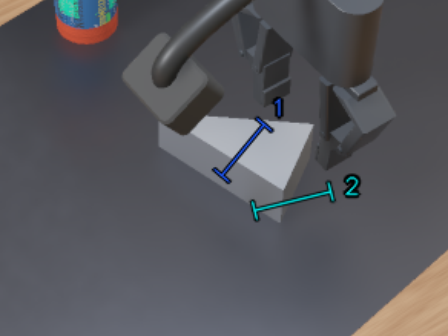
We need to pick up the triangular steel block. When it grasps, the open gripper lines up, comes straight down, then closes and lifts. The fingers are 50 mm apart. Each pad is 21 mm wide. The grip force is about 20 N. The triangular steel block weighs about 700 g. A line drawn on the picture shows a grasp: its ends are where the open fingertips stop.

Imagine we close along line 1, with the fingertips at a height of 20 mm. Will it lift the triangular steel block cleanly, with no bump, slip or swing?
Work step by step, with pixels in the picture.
Open fingertips: (221, 175) and (264, 124)
Way in: clear.
The fingers overlap it by 13 mm from their tips.
Width at the pads: 40 mm
Once gripped, the pads press on it about 15° from head-on.
Weight: about 700 g
Center of mass: (250, 158), 6 mm horizontally from the middle of where it's gripped
The pads can hold that.
Answer: Yes
